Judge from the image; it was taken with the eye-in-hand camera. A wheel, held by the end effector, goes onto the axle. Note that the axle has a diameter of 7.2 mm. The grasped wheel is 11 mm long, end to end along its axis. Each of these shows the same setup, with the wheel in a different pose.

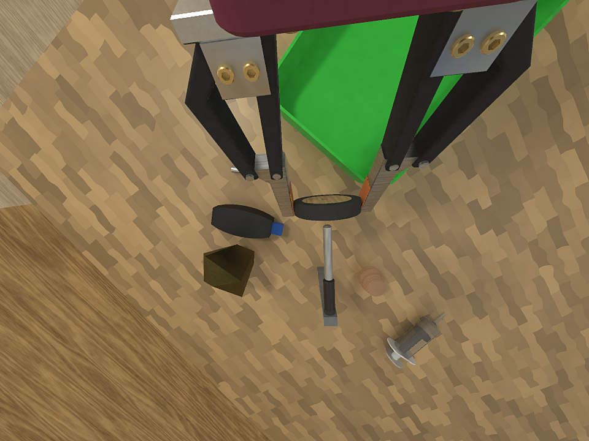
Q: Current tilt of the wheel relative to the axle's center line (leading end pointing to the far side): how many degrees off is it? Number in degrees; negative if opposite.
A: 0

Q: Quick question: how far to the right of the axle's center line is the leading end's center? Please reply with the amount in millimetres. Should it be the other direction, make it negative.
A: -0.1

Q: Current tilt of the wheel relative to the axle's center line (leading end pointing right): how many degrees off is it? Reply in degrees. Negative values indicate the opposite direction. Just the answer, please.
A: 0
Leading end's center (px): (326, 212)
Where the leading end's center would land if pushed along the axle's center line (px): (327, 225)
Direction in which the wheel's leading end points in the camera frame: [0.08, 0.96, 0.26]

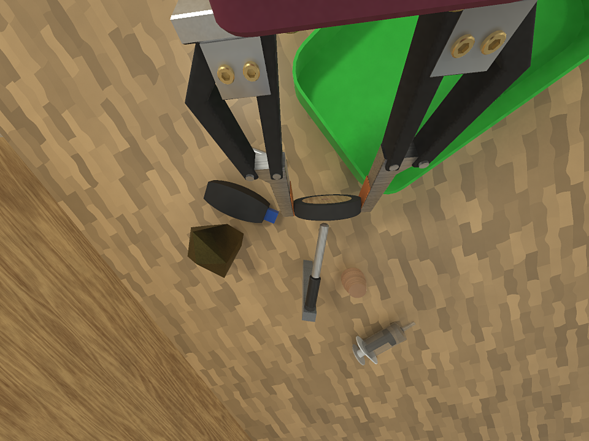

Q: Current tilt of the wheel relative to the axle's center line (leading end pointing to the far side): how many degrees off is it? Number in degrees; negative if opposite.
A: -2

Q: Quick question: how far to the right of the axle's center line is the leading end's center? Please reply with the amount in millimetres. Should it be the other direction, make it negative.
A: -0.2

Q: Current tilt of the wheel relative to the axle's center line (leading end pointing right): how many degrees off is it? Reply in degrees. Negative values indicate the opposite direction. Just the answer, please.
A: 11
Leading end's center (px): (326, 212)
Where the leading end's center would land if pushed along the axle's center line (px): (324, 223)
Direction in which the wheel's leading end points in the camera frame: [0.08, 0.96, 0.26]

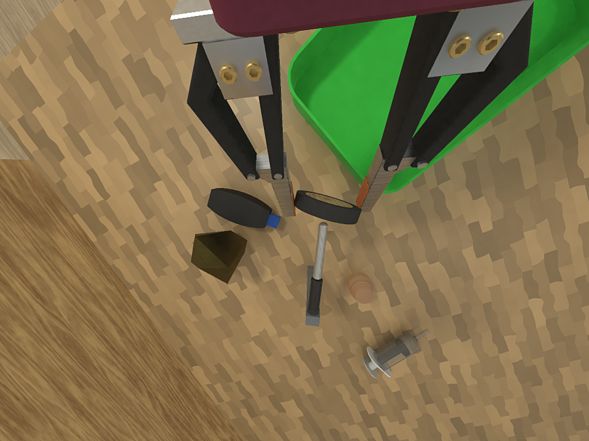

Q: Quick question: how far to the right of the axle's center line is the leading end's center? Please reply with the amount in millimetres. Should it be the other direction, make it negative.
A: -0.2

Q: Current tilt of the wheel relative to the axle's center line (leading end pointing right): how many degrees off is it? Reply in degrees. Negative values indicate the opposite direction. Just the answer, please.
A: -11
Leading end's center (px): (324, 212)
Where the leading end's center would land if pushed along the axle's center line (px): (323, 222)
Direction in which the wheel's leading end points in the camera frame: [-0.25, 0.93, 0.28]

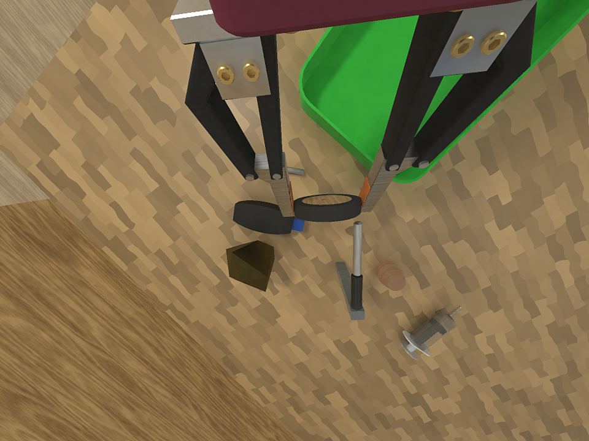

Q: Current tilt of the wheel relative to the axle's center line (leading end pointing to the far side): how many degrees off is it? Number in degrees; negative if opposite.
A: 0

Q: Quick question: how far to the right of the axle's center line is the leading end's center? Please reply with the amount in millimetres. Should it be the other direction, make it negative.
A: -24.2

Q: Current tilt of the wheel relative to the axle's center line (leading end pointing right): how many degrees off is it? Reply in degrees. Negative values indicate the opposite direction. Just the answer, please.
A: 0
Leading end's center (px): (326, 212)
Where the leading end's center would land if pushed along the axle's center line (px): (327, 225)
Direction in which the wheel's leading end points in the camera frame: [0.08, 0.95, 0.29]

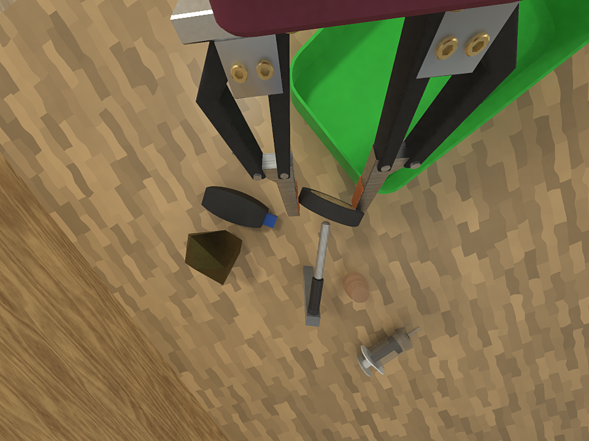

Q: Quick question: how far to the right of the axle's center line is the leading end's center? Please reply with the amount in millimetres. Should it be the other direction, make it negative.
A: -0.2

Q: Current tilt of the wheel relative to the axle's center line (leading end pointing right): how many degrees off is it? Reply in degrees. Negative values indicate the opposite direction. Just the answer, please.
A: -16
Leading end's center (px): (327, 212)
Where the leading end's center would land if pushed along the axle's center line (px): (325, 221)
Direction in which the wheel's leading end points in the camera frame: [-0.36, 0.89, 0.27]

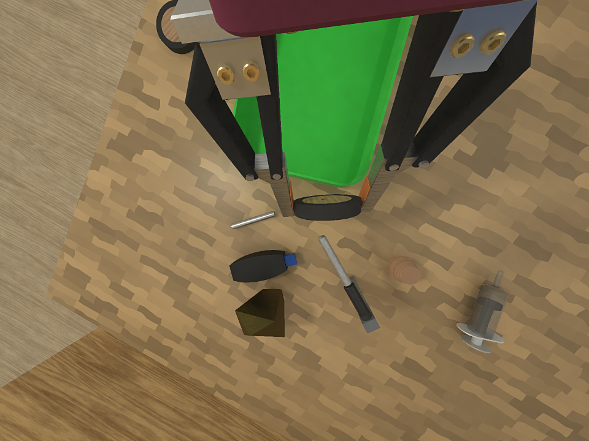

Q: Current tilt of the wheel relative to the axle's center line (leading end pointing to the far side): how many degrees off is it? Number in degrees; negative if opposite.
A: 9

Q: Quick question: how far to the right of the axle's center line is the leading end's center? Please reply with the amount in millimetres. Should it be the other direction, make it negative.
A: 13.7

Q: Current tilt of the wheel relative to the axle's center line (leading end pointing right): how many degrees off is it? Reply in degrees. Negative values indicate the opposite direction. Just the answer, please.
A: -26
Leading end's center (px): (326, 212)
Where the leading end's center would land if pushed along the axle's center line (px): (337, 231)
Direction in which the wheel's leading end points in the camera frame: [0.08, 0.96, 0.26]

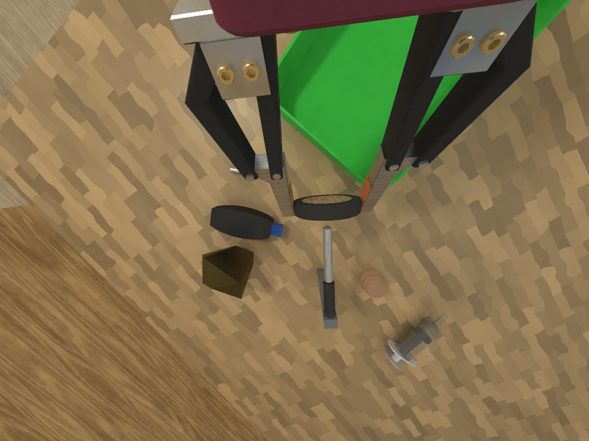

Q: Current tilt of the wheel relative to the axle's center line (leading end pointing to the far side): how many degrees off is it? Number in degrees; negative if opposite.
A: 0

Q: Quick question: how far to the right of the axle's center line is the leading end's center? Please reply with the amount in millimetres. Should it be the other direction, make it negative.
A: 0.0

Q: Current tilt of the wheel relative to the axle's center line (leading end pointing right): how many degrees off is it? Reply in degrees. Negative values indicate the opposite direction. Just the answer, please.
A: 0
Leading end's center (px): (326, 212)
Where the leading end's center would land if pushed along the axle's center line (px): (327, 226)
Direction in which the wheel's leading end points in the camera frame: [0.08, 0.96, 0.26]

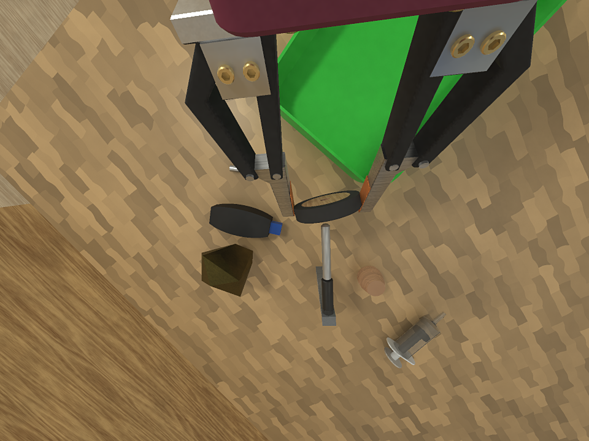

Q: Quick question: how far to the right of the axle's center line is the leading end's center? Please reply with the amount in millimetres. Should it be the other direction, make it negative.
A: 2.3

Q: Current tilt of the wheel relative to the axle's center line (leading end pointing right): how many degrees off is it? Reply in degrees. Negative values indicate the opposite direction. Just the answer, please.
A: 10
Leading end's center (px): (327, 212)
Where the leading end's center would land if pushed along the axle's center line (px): (328, 224)
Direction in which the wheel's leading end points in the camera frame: [0.25, 0.94, 0.24]
